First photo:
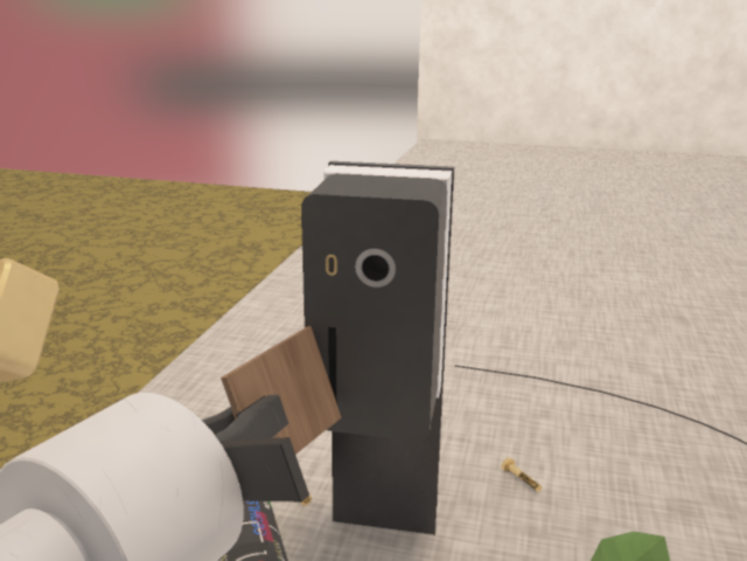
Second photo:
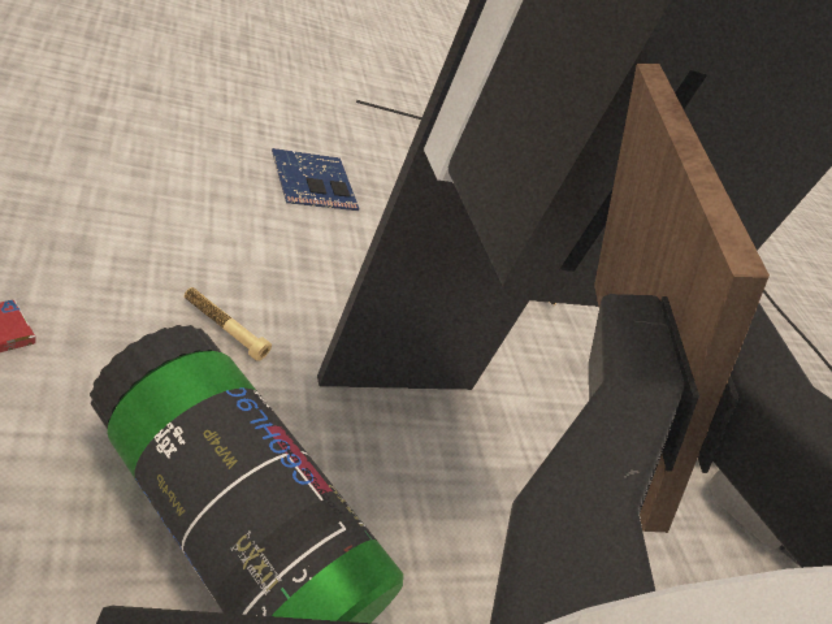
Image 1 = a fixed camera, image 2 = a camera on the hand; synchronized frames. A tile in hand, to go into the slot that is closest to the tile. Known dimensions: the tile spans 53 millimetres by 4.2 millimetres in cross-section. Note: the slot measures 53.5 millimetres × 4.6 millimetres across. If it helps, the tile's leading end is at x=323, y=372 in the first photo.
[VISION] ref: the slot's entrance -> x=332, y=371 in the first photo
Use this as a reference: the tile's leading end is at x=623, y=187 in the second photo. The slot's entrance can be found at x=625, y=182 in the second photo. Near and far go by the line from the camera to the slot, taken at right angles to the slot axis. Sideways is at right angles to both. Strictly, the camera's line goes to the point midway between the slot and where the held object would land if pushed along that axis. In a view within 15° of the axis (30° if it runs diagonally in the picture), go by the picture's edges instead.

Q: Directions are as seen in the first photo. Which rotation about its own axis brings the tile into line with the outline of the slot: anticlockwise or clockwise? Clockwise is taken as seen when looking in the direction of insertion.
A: Clockwise
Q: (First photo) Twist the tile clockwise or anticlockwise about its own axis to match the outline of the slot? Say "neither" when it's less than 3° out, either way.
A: Clockwise
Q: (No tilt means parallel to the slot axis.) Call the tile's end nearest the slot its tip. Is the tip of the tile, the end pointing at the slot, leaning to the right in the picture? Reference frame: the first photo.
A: Yes
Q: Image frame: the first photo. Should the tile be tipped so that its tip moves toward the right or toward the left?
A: Its tip should move toward the left.
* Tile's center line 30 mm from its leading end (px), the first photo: x=289, y=396
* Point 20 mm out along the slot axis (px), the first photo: x=323, y=390
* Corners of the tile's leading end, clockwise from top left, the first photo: x=304, y=327, x=310, y=326, x=341, y=417, x=335, y=418
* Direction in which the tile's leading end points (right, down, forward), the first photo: [0.51, -0.29, 0.81]
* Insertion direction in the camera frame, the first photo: [0.18, -0.35, 0.92]
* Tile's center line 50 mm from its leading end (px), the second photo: x=671, y=346
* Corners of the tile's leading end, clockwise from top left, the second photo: x=636, y=63, x=659, y=63, x=612, y=285, x=594, y=284
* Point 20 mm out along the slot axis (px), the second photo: x=669, y=241
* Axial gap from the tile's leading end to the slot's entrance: 4.4 mm
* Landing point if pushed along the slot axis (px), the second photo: x=614, y=174
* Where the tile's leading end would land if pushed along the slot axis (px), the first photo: x=325, y=369
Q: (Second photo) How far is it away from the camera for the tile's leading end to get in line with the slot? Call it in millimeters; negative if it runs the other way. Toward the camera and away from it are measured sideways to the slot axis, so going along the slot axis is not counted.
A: 4.2
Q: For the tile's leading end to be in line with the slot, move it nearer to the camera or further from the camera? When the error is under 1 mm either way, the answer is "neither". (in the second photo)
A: Further
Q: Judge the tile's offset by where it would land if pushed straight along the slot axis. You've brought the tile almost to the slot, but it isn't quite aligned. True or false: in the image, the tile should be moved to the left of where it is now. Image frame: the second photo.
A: False
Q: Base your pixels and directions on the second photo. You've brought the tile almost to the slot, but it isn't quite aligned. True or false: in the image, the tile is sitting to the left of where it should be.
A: True
